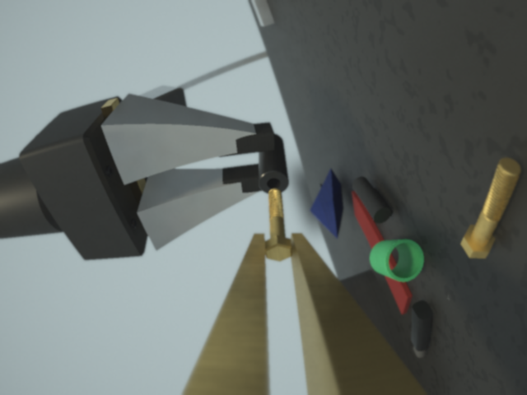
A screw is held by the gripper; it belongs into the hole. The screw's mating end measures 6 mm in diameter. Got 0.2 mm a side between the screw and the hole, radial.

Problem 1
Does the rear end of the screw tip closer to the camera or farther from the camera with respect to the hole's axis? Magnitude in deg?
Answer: 0°
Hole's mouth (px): (273, 183)
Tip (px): (275, 193)
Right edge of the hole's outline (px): (280, 183)
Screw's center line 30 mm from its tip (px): (278, 248)
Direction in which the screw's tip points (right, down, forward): [-0.01, -0.66, 0.75]
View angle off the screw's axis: 41°
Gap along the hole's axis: 7.8 mm
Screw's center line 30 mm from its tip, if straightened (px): (278, 248)
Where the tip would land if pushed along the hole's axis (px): (274, 182)
